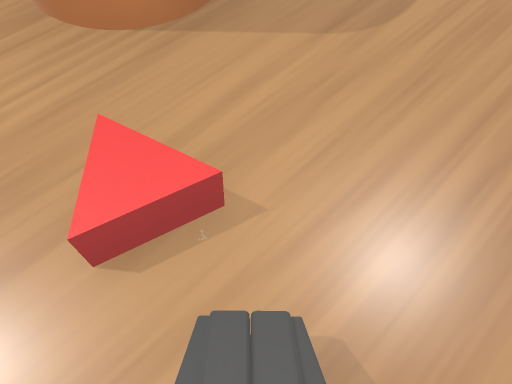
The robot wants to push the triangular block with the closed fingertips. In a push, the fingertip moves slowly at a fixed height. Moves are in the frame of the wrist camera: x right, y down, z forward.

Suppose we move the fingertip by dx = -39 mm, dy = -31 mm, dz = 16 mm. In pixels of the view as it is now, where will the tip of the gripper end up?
(83, 192)

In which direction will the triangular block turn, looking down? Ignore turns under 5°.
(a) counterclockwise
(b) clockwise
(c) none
b
